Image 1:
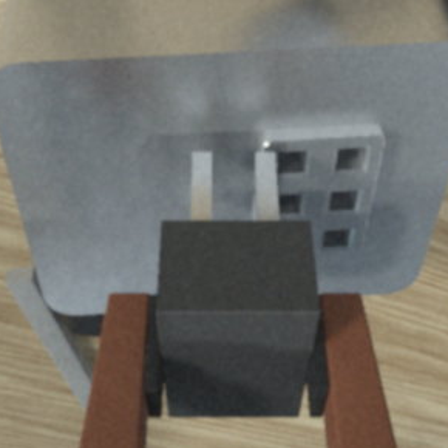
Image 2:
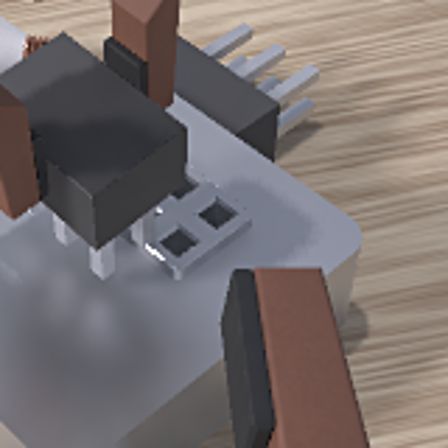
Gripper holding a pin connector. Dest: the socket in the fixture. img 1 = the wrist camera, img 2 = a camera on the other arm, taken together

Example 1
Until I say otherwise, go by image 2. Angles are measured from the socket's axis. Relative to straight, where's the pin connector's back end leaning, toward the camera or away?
It's leaning toward the camera.

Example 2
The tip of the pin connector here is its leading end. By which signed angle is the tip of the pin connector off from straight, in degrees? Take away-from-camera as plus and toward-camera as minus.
+6°

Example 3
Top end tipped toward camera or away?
toward

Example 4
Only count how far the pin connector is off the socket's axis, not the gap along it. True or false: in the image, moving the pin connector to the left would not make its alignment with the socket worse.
False

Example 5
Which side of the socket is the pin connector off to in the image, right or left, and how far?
Left, 16.5 mm

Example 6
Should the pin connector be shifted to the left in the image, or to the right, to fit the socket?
It should be shifted to the right.

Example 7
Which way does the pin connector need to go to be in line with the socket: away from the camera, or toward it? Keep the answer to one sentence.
It needs to go away from the camera.
